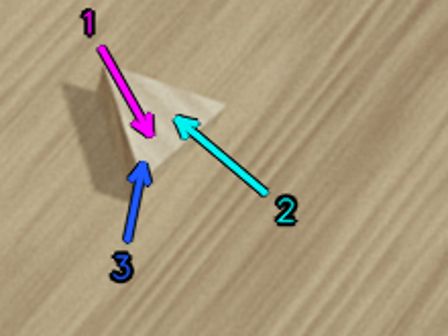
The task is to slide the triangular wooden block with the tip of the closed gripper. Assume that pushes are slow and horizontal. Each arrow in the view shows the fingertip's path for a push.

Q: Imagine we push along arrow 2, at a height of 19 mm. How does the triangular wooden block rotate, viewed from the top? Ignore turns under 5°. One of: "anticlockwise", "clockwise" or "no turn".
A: anticlockwise
